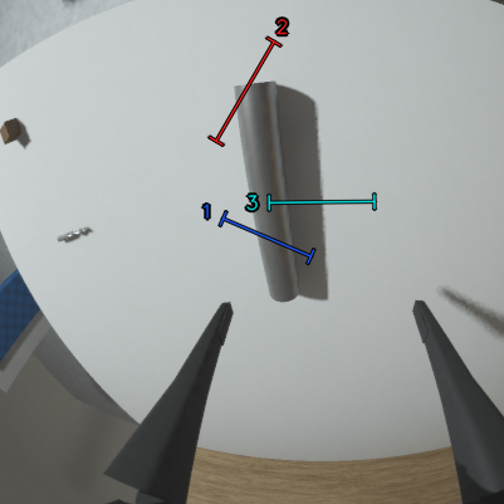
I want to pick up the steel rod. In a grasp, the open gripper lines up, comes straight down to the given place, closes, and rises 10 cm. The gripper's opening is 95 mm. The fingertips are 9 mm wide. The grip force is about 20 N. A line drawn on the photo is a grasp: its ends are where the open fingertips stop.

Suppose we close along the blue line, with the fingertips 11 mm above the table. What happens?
It swings in the fingers, since they grip too far from its center of mass.
